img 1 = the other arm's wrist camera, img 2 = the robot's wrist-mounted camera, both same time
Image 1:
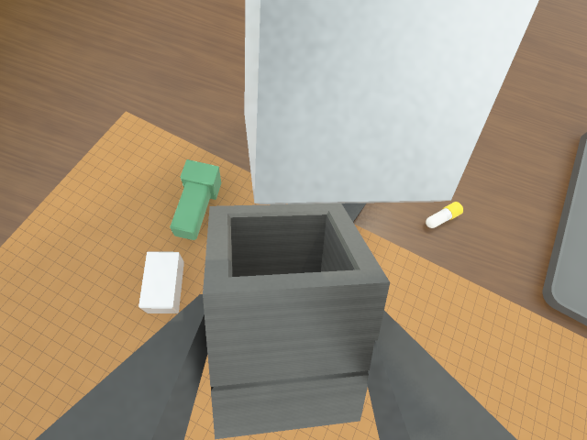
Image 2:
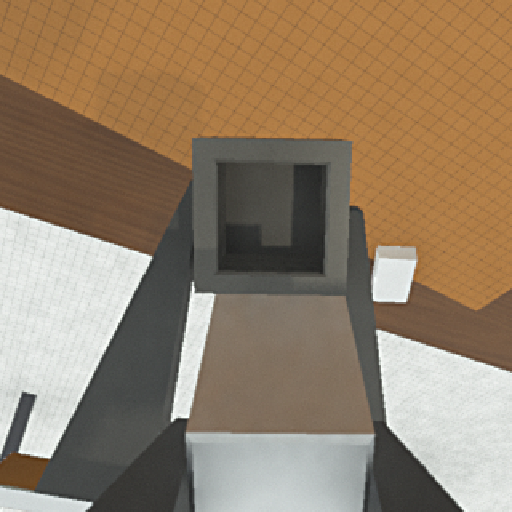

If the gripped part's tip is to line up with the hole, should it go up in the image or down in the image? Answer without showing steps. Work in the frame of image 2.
Up
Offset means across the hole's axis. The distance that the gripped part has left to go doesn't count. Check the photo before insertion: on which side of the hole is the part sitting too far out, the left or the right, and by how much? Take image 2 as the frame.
The right, 2.0 mm
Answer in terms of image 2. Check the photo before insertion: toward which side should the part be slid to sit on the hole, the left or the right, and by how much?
The left, 2.0 mm
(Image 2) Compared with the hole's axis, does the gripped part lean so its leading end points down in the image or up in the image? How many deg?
10.8° up
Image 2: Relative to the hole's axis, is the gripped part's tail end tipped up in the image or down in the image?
Down
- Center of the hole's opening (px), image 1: (286, 238)
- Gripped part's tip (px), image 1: (332, 156)
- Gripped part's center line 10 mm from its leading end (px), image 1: (345, 86)
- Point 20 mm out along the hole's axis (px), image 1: (290, 153)
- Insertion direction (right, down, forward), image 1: [-0.05, 0.88, 0.47]
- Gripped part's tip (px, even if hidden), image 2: (279, 349)
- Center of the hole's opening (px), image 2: (271, 219)
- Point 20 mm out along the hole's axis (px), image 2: (268, 232)
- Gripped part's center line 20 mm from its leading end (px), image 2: (279, 409)
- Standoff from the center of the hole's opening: 26.6 mm
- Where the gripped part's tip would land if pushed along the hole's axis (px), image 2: (280, 312)
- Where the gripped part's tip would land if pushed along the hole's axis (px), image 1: (317, 301)
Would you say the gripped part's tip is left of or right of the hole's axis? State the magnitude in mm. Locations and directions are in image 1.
7.0 mm right
